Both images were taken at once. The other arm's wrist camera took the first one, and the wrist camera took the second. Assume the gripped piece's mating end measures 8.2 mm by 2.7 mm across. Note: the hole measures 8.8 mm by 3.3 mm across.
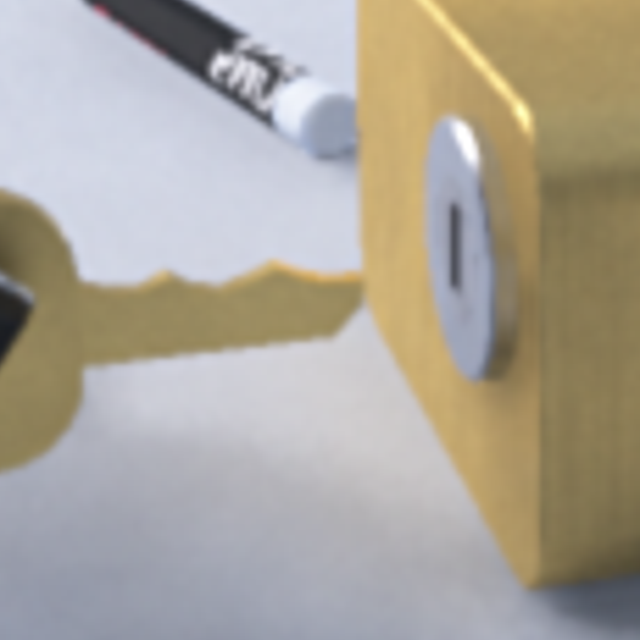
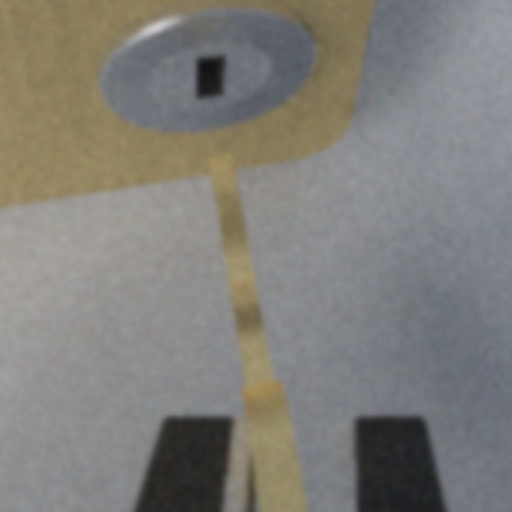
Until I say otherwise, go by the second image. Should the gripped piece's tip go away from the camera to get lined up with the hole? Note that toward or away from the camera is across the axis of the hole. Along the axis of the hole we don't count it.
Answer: No
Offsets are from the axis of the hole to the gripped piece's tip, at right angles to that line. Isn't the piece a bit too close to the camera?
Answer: No
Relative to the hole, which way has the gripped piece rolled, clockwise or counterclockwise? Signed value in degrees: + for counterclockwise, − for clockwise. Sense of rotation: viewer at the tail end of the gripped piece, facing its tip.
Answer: 4
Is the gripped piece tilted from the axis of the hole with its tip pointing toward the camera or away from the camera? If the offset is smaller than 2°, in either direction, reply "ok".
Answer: ok
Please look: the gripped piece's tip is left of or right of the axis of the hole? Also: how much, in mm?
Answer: Left, 0.4 mm
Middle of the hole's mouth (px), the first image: [455, 248]
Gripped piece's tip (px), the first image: [361, 287]
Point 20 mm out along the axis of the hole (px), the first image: [241, 272]
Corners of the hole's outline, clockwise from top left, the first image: [450, 197], [460, 210], [460, 299], [451, 285]
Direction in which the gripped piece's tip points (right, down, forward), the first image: [0.96, -0.07, 0.29]
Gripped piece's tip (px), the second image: [220, 160]
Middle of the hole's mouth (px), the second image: [210, 77]
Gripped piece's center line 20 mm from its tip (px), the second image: [252, 342]
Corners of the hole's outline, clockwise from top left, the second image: [195, 57], [225, 53], [224, 95], [196, 99]
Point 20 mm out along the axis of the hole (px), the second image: [238, 242]
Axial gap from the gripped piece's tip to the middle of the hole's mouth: 9.0 mm
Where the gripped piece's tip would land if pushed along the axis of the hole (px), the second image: [209, 91]
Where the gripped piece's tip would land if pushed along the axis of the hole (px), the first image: [455, 276]
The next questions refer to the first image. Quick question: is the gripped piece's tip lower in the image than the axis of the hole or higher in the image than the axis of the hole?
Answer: Lower
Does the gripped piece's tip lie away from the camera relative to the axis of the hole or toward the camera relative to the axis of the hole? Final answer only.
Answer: Away
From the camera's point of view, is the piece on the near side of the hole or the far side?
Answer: The far side.
